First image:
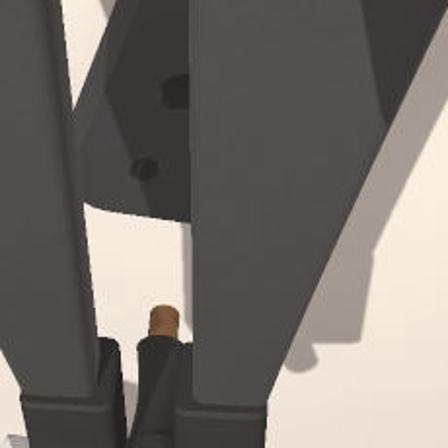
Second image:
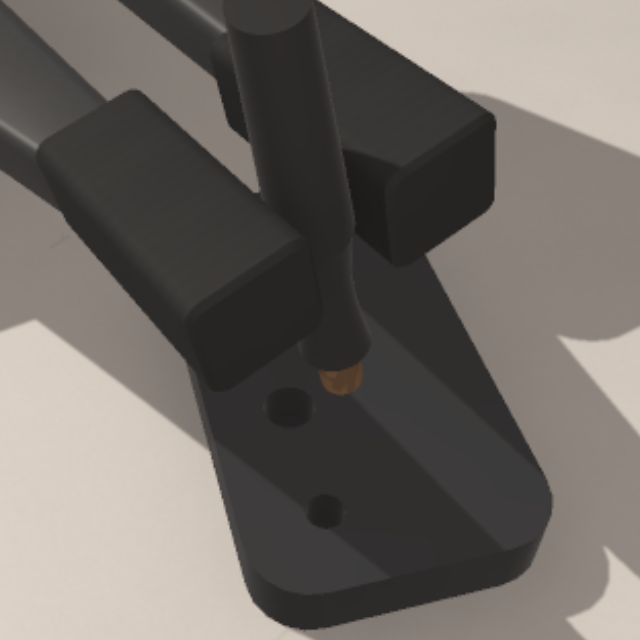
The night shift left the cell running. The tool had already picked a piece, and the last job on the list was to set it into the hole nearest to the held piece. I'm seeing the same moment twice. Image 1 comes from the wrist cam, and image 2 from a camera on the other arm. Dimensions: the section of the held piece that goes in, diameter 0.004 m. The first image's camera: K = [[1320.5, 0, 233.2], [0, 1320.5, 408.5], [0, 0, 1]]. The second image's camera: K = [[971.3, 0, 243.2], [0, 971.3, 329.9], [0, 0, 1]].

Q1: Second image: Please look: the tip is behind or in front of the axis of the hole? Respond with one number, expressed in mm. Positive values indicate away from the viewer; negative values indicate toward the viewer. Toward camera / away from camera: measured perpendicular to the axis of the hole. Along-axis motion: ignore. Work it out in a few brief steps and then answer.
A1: The second image: tip at x=341, y=377, hole at x=325, y=511
The first image: tip at x=165, y=313, hole at x=145, y=169
Let g be the gap along the axis, d the offset away from the second image's camera, and s the offset to the right in the second image
s ≈ 0.7 mm
In the second image it looks 12.5 mm out along the axis: 0.53 g + 0.85 d - 0.01 s = 12.5
In the first image it looks 19.1 mm out along the axis: 0.74 g - 0.48 d + 0.47 s = 19.1
Solving: g = 24.9 mm, d = -0.8 mm
Answer: -0.8
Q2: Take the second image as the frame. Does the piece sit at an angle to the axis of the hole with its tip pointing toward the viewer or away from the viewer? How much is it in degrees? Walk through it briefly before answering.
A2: If it were straight, the piece would be seen about 40° from end-on
It's seen about 34° from end-on
Its rear end leans 40 - 34 = 6° toward the viewer, so its tip points away from the viewer
Answer: away, 6°
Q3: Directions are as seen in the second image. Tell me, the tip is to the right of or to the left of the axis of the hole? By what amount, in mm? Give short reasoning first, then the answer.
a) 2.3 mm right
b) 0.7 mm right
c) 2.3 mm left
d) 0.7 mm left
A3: Tip at x=341, y=377, hole at x=325, y=511
Gap along the axis ≈ 24.9 mm
Pushed straight in, it lands at x=331, y=517
Its miss has a component of 6.4 px to the right
Scale that way ≈ 8.83 px/mm
Offset = 6.4 / 8.83 = 0.7 mm
Answer: b
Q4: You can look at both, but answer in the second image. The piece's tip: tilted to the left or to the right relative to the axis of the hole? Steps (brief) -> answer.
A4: Tip at x=341, y=377
30 mm back along its center line: x=294, y=141
If it were straight, that would be at x=362, y=111
The difference has a component of 64.3 px to the left
At about 14.09 px/mm, that's 64.3 / 14.09 = 4.6 mm
Its rear end leans asin(4.6 / 30) = 9° that way, so its tip points to the right
Answer: right
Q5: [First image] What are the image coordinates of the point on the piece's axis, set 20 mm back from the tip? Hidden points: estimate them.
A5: x=153, y=440
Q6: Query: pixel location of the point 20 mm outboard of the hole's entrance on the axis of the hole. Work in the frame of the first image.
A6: x=160, y=279
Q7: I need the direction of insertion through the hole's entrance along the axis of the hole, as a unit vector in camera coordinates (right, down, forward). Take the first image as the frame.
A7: [-0.14, -0.84, 0.52]
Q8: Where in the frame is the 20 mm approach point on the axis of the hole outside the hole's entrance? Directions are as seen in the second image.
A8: x=332, y=402
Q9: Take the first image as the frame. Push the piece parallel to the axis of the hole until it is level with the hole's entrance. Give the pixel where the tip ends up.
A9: x=145, y=174
